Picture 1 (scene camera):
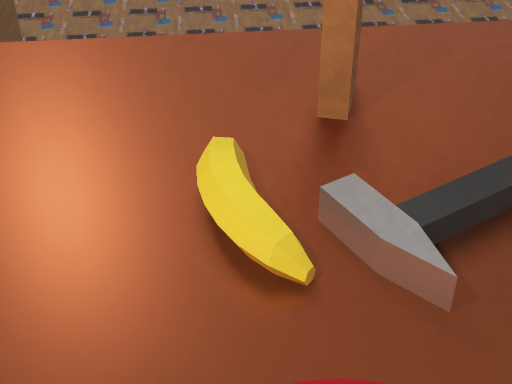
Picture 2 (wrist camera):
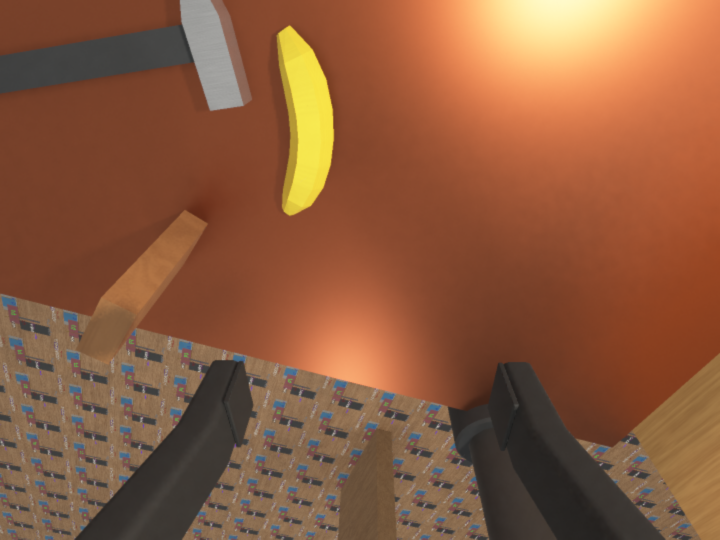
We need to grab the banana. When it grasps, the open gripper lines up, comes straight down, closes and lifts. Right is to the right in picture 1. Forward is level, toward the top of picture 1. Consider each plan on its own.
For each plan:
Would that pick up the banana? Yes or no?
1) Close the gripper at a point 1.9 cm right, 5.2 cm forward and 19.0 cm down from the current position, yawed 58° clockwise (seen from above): No
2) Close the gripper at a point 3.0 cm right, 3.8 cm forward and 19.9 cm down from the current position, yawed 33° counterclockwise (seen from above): No
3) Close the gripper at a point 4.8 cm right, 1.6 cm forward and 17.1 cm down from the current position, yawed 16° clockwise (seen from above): No
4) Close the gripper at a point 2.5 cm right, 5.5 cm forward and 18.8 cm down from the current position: No
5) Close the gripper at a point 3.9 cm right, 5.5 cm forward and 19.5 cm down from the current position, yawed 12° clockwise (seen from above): No
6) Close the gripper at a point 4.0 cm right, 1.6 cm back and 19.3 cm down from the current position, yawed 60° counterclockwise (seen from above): No
